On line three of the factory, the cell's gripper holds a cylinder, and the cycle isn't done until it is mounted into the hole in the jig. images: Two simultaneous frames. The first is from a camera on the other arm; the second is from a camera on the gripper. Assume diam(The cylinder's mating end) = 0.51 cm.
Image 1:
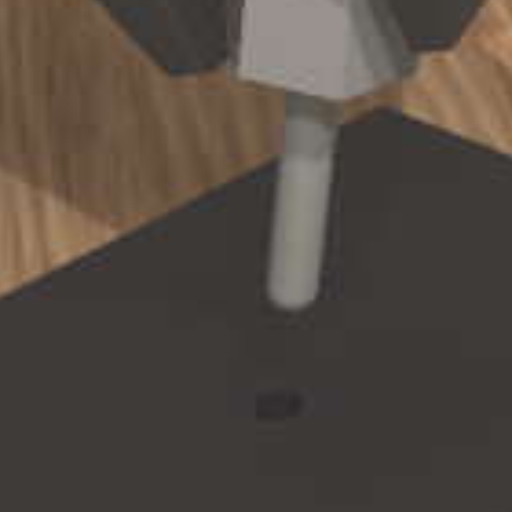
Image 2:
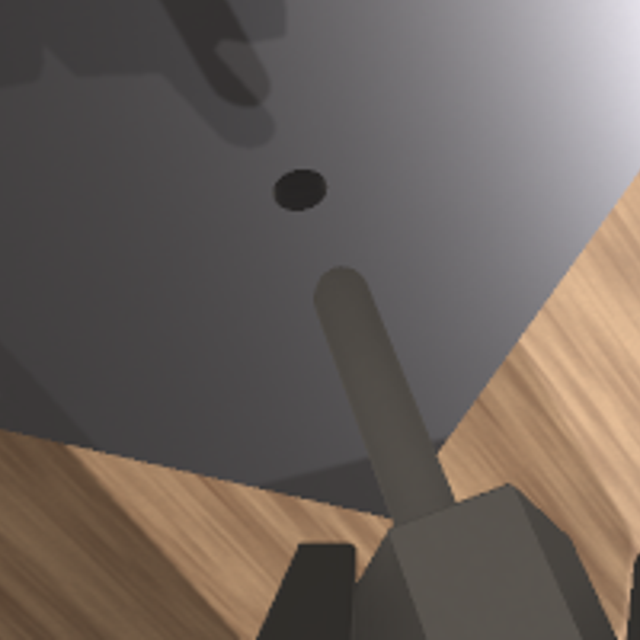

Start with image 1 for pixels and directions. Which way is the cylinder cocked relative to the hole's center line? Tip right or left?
left

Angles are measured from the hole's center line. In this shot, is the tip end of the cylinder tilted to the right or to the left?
It's tilted to the left.

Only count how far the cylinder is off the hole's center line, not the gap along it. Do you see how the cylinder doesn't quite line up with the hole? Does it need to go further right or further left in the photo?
It needs to go further left.

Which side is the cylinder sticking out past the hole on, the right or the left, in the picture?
right

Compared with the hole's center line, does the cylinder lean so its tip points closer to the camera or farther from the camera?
farther

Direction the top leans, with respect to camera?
Toward the camera.
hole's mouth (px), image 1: (278, 405)
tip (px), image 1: (290, 306)
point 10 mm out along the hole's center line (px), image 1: (267, 320)
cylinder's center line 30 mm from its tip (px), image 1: (319, 39)
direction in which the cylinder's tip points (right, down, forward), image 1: [-0.16, 0.89, 0.43]
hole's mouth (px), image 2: (300, 190)
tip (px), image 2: (333, 276)
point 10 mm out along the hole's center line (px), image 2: (309, 276)
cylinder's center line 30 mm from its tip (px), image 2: (458, 599)
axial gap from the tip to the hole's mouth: 11.2 mm
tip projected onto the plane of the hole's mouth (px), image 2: (320, 179)
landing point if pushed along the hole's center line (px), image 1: (301, 401)
